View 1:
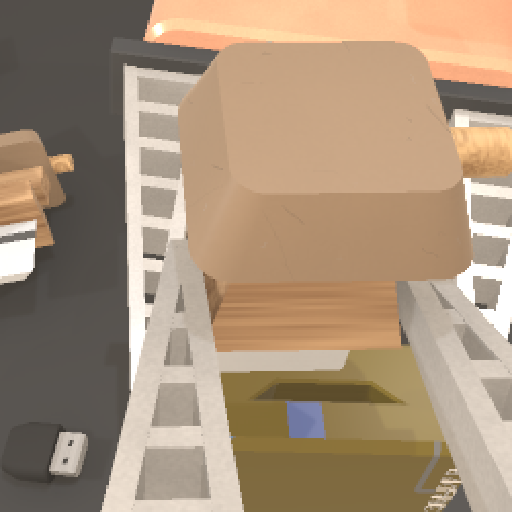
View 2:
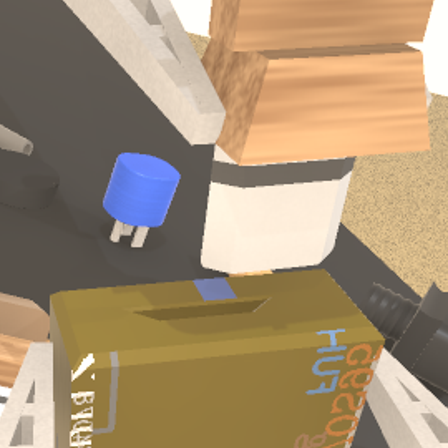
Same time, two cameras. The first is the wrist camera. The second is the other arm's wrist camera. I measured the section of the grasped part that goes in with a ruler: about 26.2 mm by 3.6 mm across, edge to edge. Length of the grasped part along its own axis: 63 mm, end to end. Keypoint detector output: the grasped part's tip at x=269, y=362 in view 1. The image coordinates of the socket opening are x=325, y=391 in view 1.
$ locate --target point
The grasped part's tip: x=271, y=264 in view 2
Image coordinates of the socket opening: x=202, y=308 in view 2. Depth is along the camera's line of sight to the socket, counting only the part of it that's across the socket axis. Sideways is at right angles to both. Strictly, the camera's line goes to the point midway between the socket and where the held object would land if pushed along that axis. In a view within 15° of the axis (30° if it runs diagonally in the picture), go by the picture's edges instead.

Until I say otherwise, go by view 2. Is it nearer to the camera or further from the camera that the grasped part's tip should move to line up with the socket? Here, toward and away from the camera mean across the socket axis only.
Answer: nearer
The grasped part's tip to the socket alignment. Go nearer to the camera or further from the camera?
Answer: nearer
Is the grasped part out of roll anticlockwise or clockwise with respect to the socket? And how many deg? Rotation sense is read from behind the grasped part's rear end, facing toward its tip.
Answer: anticlockwise, 2.7 deg
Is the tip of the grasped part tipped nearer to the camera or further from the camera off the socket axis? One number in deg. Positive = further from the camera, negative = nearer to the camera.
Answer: -1.3
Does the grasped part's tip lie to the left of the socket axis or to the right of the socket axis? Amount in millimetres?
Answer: right, 11 mm
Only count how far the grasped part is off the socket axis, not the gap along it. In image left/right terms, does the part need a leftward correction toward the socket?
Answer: Yes
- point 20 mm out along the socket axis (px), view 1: x=346, y=331
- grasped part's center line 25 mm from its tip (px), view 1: x=290, y=282
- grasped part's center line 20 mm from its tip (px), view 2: x=291, y=158
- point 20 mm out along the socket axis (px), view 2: x=216, y=210
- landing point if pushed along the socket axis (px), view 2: x=263, y=304
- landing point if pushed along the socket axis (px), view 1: x=263, y=387
